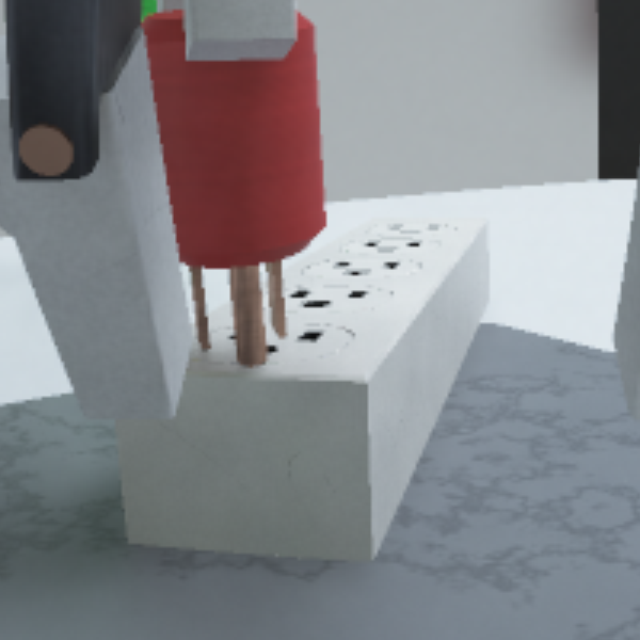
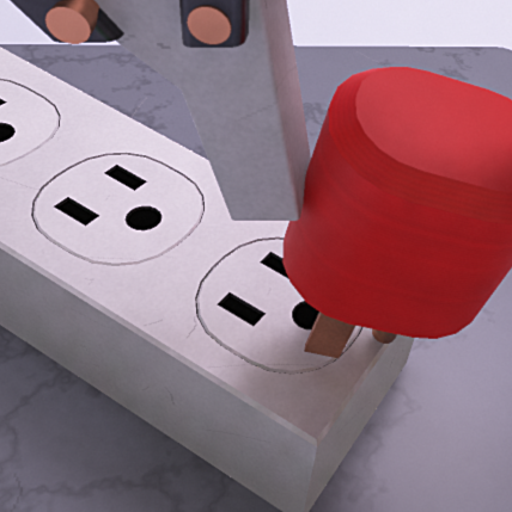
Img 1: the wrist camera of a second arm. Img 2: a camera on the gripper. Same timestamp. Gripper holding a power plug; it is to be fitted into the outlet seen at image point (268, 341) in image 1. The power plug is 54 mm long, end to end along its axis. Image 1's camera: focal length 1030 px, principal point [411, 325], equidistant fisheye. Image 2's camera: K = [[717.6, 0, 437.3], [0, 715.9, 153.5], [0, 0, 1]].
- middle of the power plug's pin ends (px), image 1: [246, 349]
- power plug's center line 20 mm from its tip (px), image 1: [235, 229]
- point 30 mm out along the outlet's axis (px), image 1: [261, 169]
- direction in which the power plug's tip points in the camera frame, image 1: [0.04, 0.93, 0.36]
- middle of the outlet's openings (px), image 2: [284, 299]
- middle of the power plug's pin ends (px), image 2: [353, 327]
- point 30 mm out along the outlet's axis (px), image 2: [298, 187]
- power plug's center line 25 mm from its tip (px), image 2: [394, 248]
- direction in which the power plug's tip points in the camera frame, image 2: [-0.34, 0.67, 0.66]
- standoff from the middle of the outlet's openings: 2.2 mm
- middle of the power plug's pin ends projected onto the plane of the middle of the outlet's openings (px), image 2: [351, 334]
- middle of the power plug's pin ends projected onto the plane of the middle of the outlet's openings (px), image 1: [247, 362]
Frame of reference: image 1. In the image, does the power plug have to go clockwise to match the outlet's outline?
Yes.
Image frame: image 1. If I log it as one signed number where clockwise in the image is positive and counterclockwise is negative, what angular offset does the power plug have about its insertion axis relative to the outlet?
-27°
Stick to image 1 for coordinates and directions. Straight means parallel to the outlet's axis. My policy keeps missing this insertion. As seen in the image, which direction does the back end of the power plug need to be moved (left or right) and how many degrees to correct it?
Right, 3 degrees
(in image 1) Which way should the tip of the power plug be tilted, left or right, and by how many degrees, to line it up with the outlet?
Left, 3 degrees
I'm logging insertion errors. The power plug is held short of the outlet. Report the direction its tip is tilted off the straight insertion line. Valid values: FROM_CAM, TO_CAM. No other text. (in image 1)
FROM_CAM
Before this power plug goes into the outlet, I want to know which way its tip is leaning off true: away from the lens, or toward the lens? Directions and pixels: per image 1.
Away from the lens
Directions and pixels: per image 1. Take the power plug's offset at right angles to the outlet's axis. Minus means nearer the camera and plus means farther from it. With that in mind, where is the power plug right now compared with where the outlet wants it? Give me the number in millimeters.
-14.1 mm
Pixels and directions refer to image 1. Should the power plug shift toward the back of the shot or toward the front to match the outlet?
Toward the back
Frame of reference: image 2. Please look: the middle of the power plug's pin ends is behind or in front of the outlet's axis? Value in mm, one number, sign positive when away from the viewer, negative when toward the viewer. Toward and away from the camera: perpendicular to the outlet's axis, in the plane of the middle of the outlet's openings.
-5.6
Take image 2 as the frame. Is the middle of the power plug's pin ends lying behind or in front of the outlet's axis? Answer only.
in front
